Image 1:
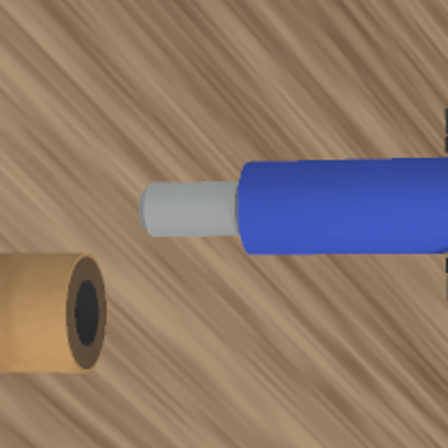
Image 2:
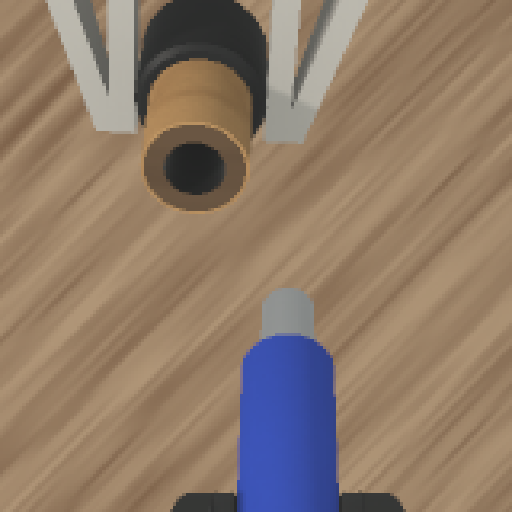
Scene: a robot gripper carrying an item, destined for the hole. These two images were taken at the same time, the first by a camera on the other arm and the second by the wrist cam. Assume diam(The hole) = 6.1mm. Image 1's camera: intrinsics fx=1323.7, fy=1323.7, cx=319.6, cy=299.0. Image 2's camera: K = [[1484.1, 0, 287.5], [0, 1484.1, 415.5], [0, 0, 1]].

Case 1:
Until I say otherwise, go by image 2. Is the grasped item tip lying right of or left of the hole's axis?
Right

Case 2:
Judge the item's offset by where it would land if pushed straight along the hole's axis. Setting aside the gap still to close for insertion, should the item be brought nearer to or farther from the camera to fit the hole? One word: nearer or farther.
nearer
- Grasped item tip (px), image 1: (145, 209)
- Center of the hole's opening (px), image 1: (86, 312)
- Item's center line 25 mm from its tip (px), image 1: (387, 206)
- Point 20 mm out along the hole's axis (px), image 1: (304, 313)
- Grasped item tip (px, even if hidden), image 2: (287, 304)
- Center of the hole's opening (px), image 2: (194, 168)
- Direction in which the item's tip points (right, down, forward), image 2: [0.00, -0.66, 0.75]
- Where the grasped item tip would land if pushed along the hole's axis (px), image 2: (287, 302)
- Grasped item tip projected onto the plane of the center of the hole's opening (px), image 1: (143, 209)
